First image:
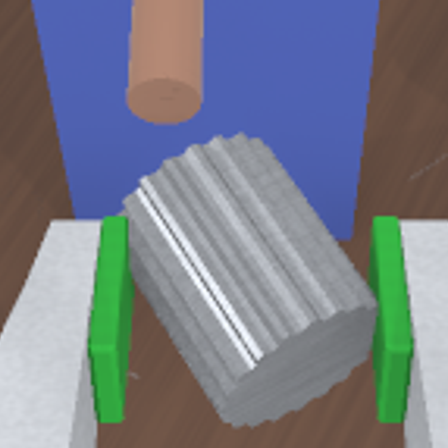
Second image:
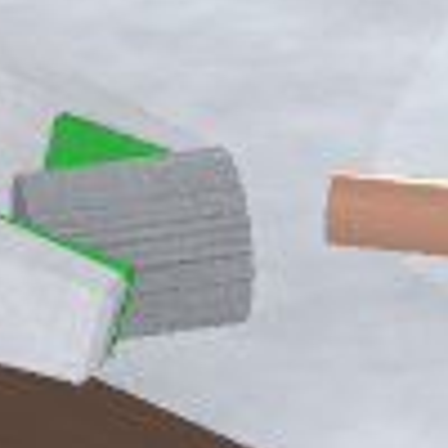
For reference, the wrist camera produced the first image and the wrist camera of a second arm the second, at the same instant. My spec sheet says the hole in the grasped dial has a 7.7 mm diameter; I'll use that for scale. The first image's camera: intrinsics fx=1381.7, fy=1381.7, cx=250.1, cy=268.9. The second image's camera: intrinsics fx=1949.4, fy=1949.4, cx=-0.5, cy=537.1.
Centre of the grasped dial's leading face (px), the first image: (192, 198)
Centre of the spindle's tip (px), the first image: (164, 101)
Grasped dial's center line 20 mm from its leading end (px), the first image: (299, 358)
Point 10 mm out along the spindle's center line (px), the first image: (160, 185)
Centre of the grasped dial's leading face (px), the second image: (231, 235)
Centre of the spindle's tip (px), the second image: (333, 207)
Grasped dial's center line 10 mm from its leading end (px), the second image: (134, 248)
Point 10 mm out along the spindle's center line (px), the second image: (236, 197)
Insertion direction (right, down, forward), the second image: [0.93, 0.15, -0.33]
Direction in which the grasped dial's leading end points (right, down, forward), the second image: [0.98, -0.15, 0.09]
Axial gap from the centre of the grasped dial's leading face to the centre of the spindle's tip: 0.0097 m
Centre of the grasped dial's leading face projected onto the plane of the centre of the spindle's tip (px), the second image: (325, 244)
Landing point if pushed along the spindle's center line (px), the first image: (194, 118)

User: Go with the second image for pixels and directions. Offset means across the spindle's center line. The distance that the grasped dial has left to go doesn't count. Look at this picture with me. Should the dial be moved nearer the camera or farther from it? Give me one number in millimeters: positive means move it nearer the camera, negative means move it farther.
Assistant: -1.5 mm

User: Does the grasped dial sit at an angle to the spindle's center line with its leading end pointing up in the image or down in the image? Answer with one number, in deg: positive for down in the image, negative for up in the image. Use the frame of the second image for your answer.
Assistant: -13.4

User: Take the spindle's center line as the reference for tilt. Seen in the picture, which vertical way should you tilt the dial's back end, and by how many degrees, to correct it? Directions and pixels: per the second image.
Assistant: Up, 13.4°

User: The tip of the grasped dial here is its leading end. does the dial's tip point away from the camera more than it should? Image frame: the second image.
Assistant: yes

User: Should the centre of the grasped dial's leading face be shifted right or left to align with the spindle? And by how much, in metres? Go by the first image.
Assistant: Left, 0.0031 m
